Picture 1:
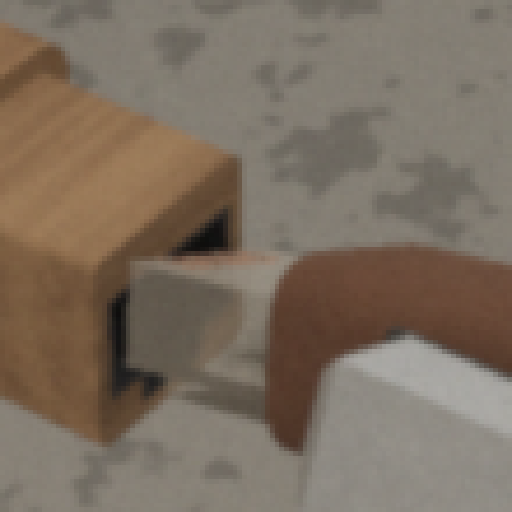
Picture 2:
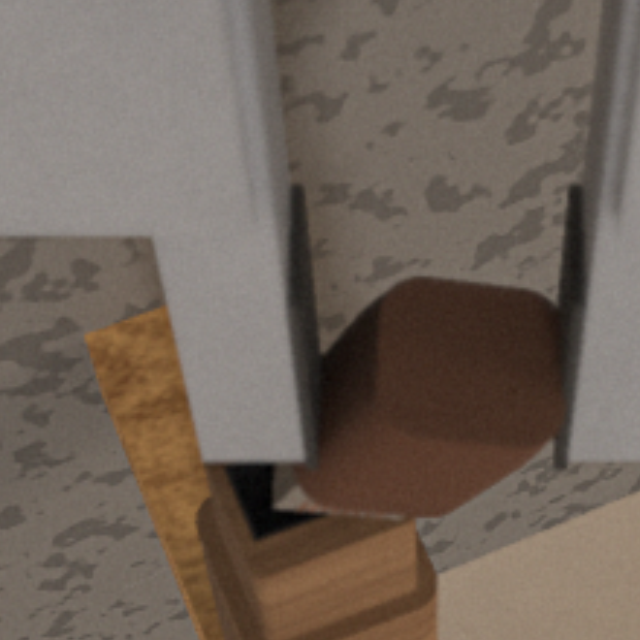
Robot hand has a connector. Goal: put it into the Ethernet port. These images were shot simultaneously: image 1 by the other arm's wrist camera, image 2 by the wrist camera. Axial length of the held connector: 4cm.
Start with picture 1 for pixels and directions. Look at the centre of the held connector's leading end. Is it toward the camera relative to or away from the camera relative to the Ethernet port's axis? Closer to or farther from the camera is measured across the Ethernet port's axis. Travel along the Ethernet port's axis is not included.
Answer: toward
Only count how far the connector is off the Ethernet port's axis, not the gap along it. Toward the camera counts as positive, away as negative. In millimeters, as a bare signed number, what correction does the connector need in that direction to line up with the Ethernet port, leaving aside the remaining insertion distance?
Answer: -3.5
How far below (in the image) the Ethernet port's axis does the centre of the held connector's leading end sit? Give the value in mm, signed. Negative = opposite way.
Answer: -0.5
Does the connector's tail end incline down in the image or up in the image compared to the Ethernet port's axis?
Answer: up
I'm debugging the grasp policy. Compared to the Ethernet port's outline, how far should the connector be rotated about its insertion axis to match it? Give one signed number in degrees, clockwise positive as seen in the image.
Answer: -23°
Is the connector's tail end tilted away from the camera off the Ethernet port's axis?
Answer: no
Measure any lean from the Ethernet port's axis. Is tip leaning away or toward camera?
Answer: away
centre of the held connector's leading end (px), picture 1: [196, 306]
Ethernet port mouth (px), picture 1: [170, 302]
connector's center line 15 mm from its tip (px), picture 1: [351, 346]
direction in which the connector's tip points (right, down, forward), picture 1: [-0.64, -0.27, 0.72]
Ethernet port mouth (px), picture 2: [306, 479]
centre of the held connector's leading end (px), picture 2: [338, 477]
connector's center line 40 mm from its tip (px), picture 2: [472, 363]
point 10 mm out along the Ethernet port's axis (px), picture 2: [300, 428]
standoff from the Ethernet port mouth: 3.8 mm
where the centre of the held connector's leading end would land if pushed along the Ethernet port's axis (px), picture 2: [340, 496]
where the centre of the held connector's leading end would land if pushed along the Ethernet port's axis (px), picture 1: [149, 284]
